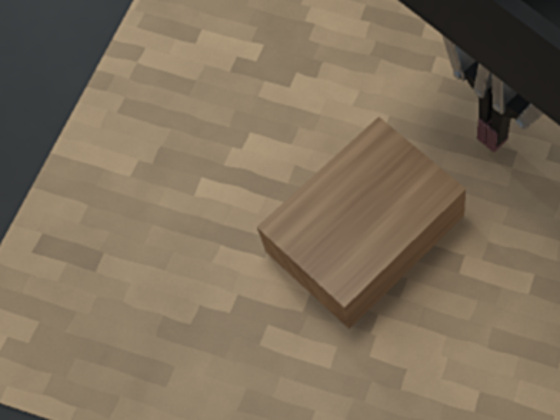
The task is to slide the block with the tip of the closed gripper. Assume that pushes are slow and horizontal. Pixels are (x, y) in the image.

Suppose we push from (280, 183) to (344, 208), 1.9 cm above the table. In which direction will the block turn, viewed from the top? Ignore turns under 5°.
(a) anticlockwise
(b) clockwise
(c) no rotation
c
